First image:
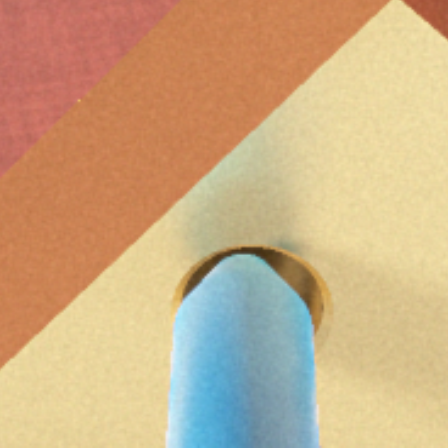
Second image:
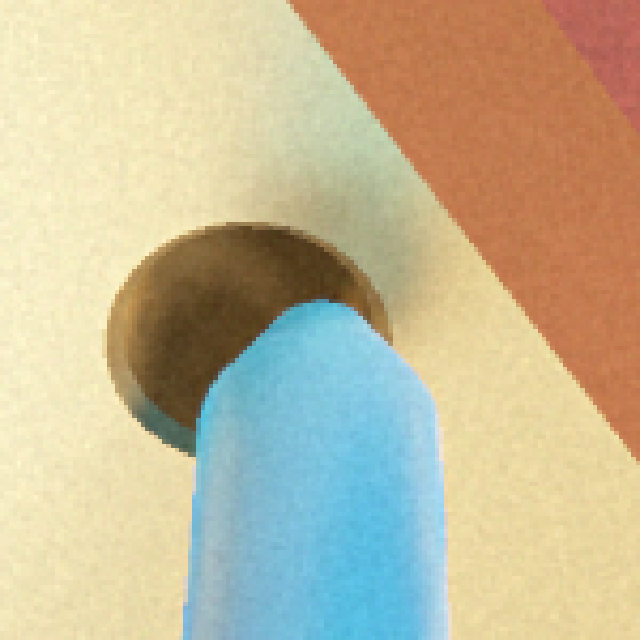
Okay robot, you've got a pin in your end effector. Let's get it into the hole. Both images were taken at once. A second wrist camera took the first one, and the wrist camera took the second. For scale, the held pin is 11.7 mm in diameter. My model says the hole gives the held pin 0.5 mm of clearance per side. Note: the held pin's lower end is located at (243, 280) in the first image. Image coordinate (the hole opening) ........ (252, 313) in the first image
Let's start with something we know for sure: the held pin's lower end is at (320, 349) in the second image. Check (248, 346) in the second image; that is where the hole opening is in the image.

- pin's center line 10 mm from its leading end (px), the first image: (243, 354)
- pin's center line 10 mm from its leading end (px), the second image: (318, 475)
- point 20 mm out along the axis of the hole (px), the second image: (235, 618)
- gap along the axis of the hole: 0 mm
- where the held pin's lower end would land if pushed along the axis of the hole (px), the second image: (320, 347)
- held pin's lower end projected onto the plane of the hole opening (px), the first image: (243, 279)
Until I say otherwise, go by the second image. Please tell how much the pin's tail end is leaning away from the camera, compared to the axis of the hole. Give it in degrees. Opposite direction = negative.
-0.2
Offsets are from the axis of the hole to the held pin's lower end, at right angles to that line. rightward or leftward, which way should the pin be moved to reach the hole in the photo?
leftward
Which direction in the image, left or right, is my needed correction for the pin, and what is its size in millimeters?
Left, 4 mm
